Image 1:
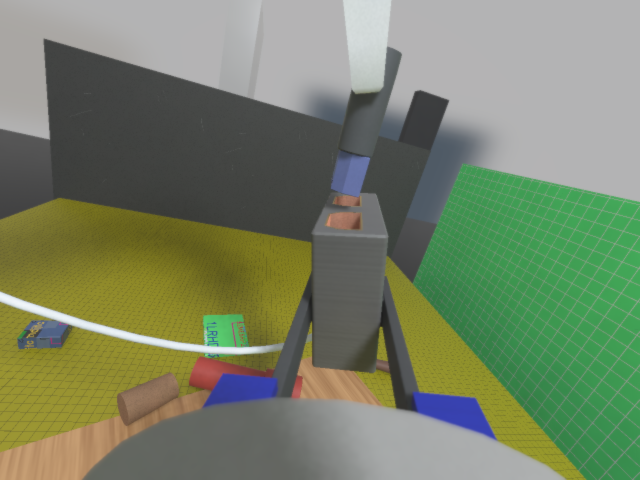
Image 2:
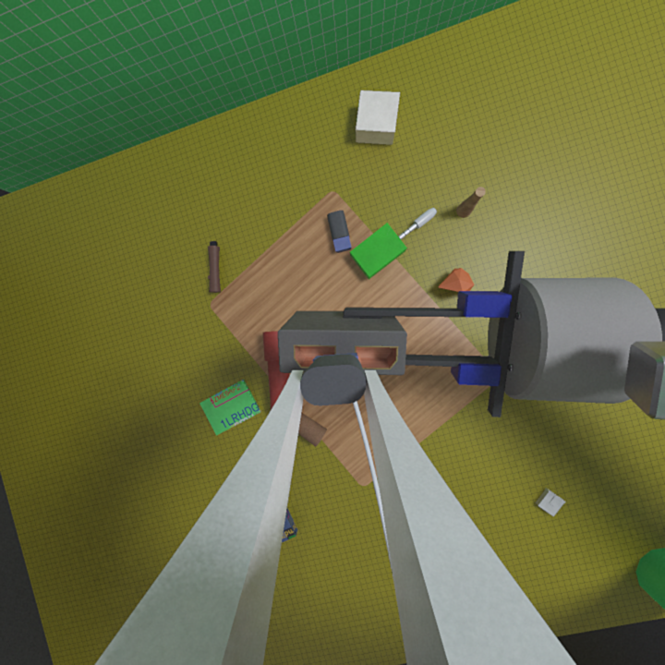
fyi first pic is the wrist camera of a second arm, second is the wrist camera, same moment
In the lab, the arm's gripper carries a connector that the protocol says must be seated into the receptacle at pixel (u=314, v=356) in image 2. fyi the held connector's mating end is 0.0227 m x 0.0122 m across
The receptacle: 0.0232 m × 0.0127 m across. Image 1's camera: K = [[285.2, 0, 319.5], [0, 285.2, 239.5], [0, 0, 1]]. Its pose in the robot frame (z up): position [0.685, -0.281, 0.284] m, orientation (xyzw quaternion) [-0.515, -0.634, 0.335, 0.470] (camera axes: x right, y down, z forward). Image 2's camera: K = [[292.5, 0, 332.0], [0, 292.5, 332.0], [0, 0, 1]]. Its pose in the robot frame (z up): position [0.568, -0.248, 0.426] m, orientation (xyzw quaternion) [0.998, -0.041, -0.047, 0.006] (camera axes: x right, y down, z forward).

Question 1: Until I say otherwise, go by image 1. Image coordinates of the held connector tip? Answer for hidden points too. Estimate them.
(343, 188)
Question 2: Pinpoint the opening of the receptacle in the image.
(347, 200)
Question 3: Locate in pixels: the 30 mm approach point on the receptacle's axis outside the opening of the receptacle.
(350, 138)
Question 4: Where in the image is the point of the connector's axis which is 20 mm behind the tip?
(355, 144)
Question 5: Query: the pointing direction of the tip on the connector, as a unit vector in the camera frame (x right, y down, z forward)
[-0.23, 0.90, 0.38]
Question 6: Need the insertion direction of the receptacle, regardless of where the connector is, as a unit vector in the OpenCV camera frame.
[0.00, 0.94, 0.35]
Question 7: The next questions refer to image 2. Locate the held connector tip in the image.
(337, 365)
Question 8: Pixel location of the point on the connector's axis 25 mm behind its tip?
(335, 372)
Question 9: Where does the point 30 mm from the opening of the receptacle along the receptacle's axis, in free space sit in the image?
(307, 377)
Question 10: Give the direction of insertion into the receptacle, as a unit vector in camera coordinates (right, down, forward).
[0.06, -0.26, 0.96]
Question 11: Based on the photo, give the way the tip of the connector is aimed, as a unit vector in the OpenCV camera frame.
[0.05, -0.03, 1.00]
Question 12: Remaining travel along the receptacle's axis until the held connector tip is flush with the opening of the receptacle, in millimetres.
8.5 mm
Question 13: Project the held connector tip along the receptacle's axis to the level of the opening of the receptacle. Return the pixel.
(337, 359)
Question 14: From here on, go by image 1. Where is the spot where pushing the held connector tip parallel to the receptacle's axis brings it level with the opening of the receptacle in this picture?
(342, 206)
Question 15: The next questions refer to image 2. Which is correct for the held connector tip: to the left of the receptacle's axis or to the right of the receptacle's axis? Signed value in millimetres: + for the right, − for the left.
+13.5
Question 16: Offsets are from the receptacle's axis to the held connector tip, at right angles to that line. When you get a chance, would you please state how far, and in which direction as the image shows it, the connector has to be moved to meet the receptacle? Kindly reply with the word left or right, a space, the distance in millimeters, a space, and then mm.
left 13.5 mm
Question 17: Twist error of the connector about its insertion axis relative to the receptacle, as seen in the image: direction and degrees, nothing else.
counterclockwise 5.3°
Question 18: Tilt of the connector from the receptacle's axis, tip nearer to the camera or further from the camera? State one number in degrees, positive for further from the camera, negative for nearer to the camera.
+13.3
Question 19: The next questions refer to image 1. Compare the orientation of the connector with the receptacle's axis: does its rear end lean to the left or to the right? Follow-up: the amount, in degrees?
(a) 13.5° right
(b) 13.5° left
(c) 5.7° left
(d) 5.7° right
a
